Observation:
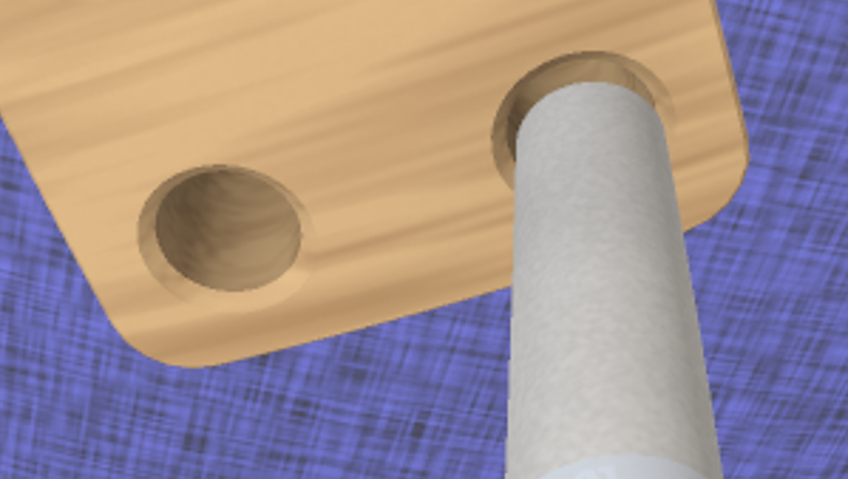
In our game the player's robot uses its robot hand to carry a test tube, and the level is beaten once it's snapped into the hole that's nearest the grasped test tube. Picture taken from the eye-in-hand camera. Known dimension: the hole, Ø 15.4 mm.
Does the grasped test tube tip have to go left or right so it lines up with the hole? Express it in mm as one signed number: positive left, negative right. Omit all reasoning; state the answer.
0.3

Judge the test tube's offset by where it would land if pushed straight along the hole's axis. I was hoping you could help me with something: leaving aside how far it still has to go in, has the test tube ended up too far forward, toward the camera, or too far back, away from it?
forward
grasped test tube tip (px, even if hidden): [590, 142]
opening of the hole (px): [584, 135]
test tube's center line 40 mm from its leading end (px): [610, 431]
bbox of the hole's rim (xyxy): [508, 66, 659, 200]
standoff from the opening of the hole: 3.0 mm
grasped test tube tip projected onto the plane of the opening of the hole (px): [585, 127]
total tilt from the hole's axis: 7°
